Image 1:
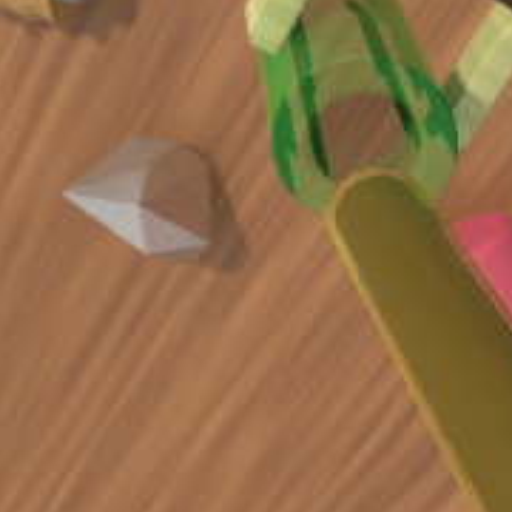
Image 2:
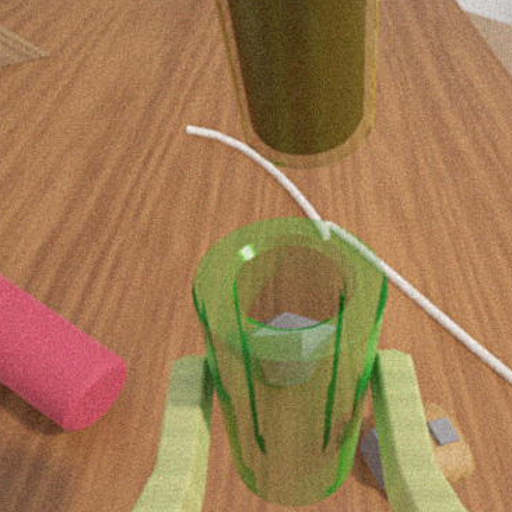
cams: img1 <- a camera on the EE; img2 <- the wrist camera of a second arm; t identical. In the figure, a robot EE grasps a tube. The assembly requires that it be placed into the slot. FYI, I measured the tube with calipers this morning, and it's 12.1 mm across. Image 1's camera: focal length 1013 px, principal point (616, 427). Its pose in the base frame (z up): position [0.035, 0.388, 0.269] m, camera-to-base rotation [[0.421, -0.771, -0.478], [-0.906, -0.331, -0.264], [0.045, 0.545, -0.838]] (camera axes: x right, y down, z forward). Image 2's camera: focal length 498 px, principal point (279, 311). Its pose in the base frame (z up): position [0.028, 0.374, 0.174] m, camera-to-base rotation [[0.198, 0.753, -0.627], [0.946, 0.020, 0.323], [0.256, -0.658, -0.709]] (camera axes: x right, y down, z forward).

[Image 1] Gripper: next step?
Swing the tube's back end 8° to the left, pivoting on its tip. Shift the tube 1.3 mm to the right and 1.5 mm away from the viewer. Then push it straight in.
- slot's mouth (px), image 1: (368, 148)
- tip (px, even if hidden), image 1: (375, 210)
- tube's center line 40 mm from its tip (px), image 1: (489, 396)
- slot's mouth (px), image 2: (289, 278)
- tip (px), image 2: (308, 130)
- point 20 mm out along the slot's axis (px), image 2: (286, 133)
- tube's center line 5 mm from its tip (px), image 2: (303, 80)
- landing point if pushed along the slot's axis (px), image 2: (305, 279)
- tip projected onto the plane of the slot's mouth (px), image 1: (355, 139)
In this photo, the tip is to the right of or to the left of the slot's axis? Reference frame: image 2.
right
